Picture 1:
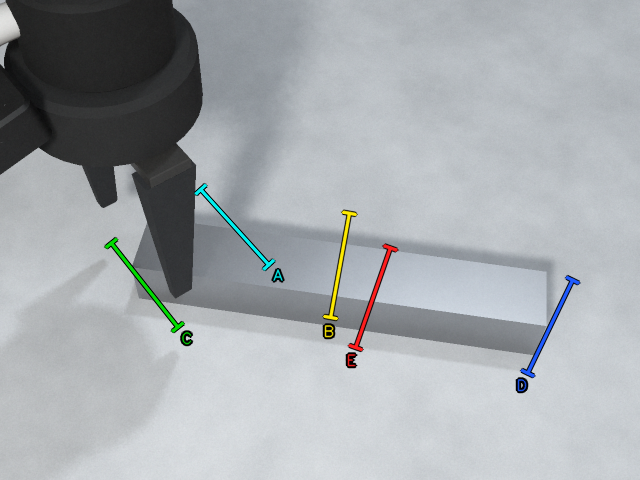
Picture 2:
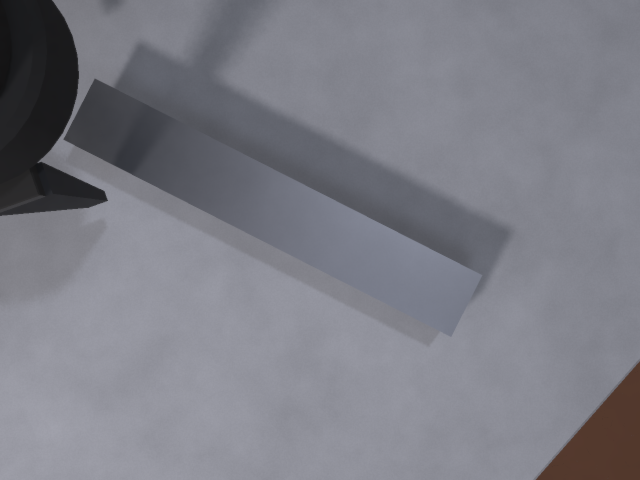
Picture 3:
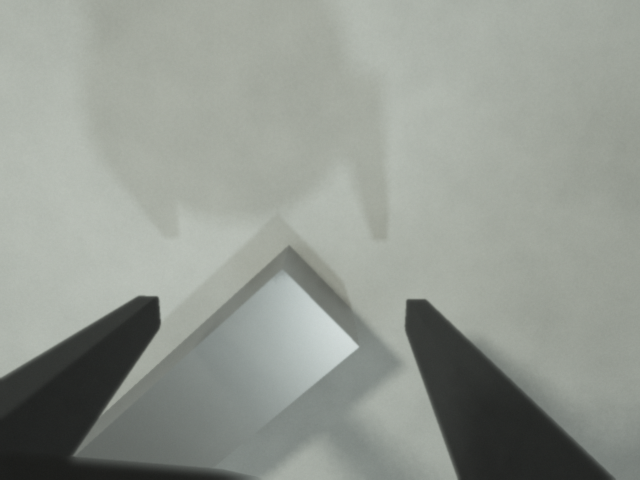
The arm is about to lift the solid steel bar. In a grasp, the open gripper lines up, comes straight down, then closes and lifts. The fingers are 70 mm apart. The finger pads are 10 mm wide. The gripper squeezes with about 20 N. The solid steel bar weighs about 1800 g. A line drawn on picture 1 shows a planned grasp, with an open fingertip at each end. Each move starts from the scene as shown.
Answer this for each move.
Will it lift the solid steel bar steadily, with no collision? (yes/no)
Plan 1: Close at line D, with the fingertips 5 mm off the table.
no
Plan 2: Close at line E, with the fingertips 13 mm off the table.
no
